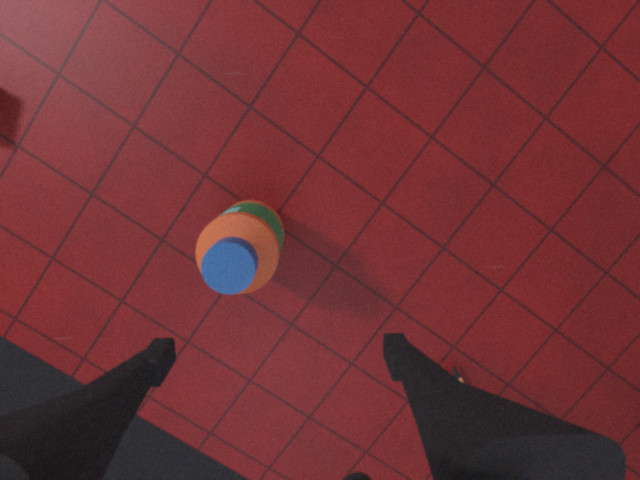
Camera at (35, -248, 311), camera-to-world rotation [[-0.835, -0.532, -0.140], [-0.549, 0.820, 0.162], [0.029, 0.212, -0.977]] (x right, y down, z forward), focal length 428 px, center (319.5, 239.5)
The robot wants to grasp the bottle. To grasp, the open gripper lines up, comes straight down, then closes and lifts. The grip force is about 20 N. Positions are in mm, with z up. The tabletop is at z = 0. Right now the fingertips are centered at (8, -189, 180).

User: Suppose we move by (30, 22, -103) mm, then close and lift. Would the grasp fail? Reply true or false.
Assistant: false

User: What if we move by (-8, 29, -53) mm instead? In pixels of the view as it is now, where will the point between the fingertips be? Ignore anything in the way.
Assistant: (269, 352)

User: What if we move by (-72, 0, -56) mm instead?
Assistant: (413, 367)

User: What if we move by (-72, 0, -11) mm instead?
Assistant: (442, 427)

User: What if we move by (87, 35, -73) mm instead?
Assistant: (96, 245)

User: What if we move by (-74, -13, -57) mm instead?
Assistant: (434, 348)

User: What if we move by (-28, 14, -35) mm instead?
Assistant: (323, 367)

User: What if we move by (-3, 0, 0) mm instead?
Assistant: (288, 352)

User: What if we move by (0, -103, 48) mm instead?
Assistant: (570, 21)
